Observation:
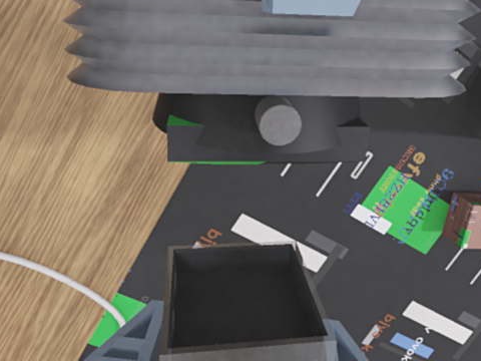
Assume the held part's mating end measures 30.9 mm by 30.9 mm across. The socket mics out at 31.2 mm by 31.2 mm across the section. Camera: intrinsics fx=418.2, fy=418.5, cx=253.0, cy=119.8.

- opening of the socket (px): (240, 286)
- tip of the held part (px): (256, 151)
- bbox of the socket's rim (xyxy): [171, 245, 324, 345]
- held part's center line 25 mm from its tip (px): (263, 17)
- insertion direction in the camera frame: [-0.04, 0.95, 0.30]
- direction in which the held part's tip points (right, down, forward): [-0.05, 0.96, 0.29]
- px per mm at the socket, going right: 4.2
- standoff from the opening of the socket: 37.7 mm
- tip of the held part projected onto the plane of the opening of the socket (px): (248, 310)
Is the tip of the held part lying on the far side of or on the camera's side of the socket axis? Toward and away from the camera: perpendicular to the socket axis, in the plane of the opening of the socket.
camera's side
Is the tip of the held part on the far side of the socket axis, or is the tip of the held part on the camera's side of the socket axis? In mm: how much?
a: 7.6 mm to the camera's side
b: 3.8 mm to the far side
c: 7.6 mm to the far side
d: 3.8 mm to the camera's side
a
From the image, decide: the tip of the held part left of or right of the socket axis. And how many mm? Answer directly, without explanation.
right, 2.0 mm
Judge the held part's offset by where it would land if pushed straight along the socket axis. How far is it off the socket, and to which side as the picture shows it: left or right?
2.0 mm to the right
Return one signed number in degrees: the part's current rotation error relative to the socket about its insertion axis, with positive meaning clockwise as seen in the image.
2
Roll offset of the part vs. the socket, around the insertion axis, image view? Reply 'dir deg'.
cw 2
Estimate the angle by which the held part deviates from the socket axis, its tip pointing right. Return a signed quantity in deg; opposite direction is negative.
0
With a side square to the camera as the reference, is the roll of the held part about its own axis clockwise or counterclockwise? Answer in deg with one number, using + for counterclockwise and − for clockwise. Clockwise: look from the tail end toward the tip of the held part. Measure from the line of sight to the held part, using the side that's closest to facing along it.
8
